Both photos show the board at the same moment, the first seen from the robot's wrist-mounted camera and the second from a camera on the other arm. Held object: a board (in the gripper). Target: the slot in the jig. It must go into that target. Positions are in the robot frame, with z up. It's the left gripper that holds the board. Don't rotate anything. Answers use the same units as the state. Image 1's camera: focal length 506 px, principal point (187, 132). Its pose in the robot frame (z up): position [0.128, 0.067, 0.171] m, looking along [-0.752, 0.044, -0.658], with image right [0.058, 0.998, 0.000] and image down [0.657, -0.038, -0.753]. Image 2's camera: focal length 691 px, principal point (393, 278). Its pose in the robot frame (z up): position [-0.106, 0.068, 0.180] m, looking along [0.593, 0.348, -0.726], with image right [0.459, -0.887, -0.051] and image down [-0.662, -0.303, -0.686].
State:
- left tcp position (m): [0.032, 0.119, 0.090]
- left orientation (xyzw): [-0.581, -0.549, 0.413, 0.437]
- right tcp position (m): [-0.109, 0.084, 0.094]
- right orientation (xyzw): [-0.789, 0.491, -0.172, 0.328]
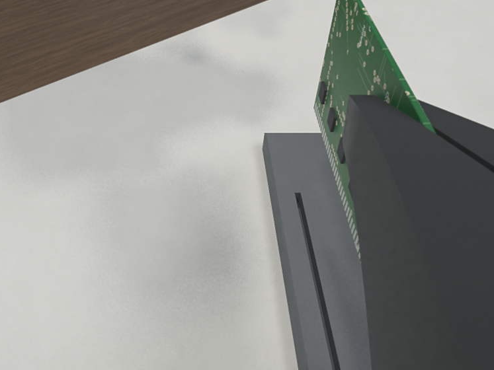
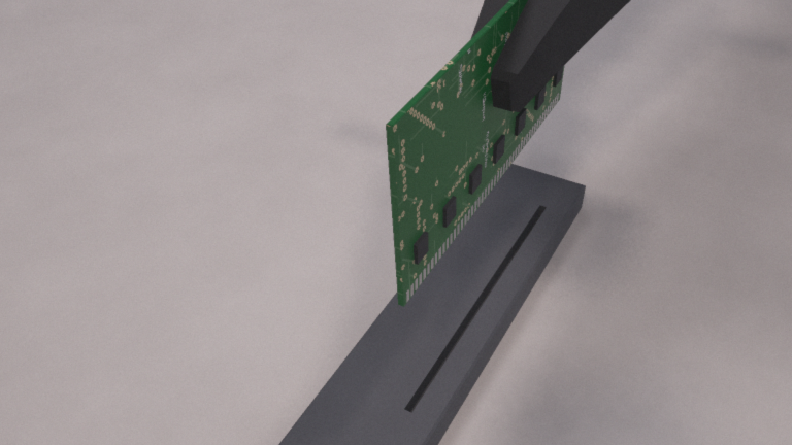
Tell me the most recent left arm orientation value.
[-0.581, -0.549, 0.413, 0.437]

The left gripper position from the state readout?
[0.032, 0.119, 0.090]
